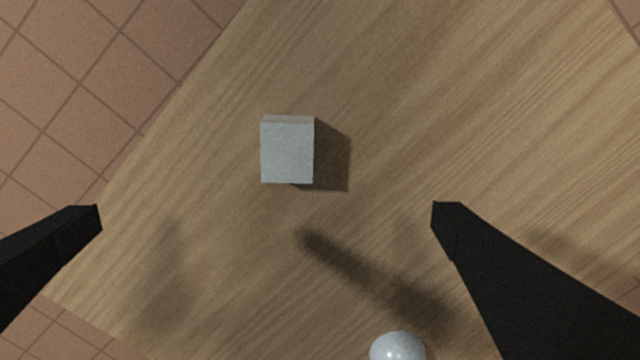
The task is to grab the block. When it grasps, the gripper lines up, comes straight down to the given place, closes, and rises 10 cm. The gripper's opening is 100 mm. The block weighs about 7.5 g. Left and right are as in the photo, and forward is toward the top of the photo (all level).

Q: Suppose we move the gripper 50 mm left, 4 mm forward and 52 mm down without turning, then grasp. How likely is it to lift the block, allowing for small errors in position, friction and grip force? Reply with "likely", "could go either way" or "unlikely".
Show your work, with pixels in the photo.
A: Open fingertips: (43, 152) and (280, 150)
Their height above the table: 8 mm
Way in: a finger hits the block at (281, 145).
Answer: unlikely

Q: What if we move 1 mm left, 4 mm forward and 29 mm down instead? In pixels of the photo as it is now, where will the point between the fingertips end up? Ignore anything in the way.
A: (271, 169)

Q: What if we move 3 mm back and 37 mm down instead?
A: (277, 179)
